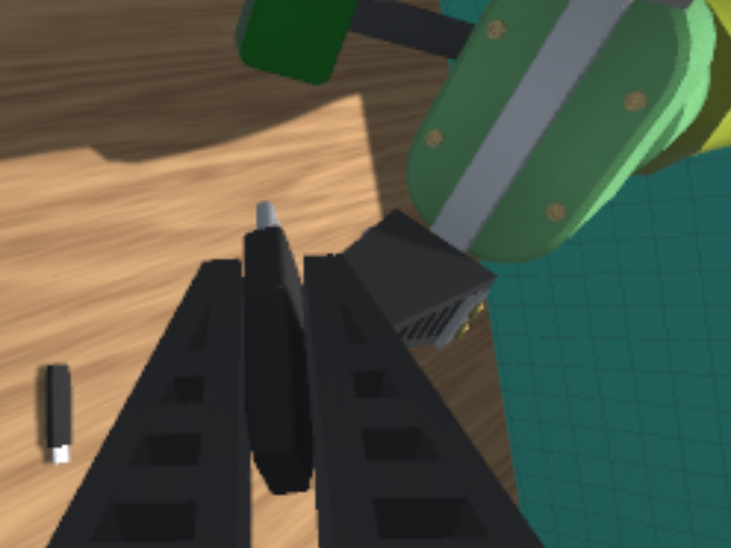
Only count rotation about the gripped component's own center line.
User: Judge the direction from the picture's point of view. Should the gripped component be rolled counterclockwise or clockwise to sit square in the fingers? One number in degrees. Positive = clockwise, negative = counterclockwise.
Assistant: 14.0
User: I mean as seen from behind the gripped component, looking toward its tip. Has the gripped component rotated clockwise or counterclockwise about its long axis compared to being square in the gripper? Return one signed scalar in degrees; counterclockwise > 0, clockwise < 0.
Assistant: 14.0
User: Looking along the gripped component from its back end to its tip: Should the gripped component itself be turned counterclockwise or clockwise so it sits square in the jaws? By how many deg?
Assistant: clockwise, 14.0°
